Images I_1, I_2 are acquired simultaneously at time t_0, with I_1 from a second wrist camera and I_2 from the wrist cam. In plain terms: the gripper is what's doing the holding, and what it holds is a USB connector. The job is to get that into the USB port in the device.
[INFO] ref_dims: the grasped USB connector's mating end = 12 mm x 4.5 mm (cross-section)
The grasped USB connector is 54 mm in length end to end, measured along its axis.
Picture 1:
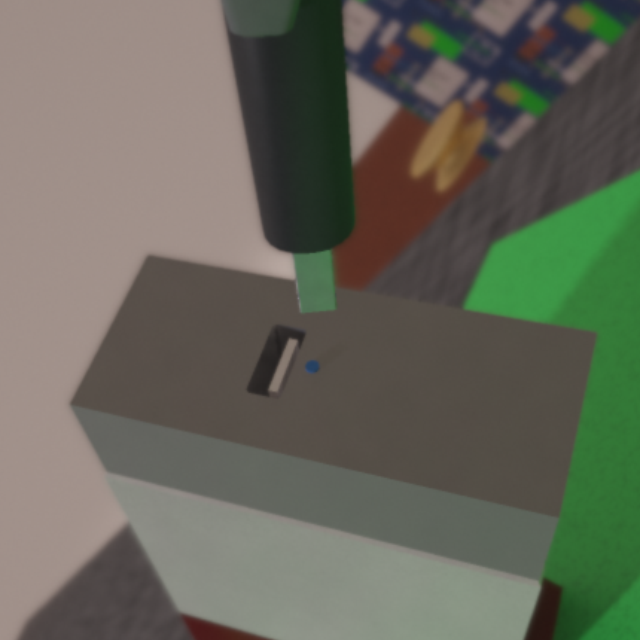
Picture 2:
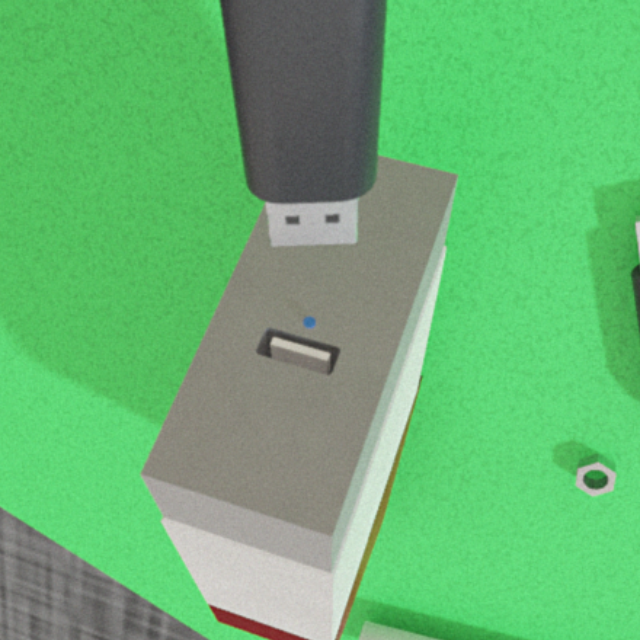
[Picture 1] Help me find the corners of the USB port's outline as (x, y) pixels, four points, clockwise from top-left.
[273, 323], [307, 329], [280, 399], [245, 391]
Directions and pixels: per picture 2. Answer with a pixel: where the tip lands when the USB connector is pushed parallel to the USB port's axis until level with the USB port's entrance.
[315, 312]
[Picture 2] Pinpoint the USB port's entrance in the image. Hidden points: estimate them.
[298, 350]
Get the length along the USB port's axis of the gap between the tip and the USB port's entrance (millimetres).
20.2
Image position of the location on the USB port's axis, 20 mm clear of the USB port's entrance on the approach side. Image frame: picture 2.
[293, 276]
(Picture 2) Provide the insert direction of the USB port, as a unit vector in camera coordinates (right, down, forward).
[0.03, 0.42, 0.91]
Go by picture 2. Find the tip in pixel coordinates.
[313, 232]
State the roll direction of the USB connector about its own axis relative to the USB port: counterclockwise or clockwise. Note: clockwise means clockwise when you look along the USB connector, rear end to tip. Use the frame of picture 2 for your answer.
counterclockwise
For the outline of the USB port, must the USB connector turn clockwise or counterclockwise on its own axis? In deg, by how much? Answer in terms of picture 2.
20° clockwise
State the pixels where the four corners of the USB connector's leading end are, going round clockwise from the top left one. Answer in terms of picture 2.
[270, 221], [355, 218], [356, 244], [270, 247]
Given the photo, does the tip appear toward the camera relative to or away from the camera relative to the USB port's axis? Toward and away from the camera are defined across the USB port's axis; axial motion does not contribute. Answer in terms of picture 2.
away
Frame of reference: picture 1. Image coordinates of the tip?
[316, 275]
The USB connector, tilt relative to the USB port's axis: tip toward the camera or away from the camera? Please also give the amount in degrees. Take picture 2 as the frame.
0°
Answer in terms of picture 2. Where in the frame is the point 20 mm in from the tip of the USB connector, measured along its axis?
[308, 126]
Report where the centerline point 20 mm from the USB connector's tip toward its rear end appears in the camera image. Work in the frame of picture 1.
[300, 145]
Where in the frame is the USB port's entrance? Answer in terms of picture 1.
[276, 360]
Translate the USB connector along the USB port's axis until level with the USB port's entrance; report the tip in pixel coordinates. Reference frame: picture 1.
[327, 371]
